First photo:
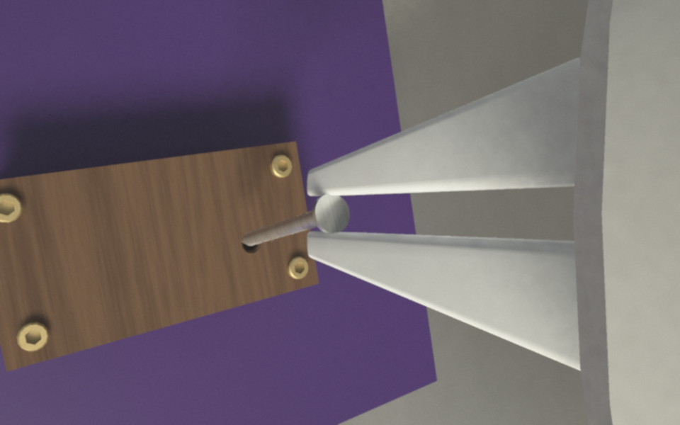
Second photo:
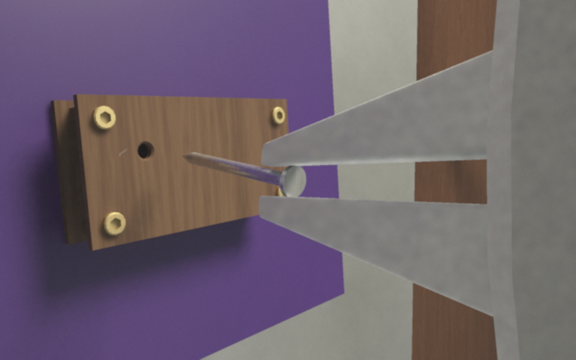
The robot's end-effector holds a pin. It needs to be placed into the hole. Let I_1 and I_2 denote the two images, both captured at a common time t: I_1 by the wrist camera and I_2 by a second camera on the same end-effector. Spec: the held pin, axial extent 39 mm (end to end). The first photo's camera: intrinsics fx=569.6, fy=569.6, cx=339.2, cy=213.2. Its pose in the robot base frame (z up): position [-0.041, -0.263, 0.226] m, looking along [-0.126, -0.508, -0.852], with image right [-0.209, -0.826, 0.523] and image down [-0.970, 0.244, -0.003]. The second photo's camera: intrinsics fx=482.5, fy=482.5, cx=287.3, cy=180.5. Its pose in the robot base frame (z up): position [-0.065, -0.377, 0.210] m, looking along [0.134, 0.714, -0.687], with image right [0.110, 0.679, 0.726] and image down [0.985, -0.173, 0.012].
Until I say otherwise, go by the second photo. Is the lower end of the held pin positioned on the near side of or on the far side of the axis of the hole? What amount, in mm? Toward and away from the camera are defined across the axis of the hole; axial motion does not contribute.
far side, 5.4 mm
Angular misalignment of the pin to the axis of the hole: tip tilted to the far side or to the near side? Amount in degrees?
far side, 1 degree
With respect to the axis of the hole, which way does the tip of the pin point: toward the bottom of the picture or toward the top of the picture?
up
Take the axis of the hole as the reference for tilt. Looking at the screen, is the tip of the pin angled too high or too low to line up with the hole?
Too high
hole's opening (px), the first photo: x=251, y=242
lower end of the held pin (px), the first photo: x=242, y=241
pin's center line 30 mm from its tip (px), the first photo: x=306, y=221
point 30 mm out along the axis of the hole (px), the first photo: x=312, y=249
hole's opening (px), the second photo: x=145, y=151
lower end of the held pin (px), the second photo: x=182, y=155
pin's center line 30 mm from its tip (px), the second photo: x=263, y=174
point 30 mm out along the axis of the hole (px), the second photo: x=220, y=146
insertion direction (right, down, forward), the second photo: [-0.73, -0.01, 0.69]
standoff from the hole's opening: 8.3 mm
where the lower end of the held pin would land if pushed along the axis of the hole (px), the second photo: x=164, y=156
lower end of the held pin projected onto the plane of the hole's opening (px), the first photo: x=228, y=239
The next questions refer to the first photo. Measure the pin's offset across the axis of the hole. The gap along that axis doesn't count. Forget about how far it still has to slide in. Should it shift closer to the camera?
No
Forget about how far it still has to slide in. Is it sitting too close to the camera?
Yes
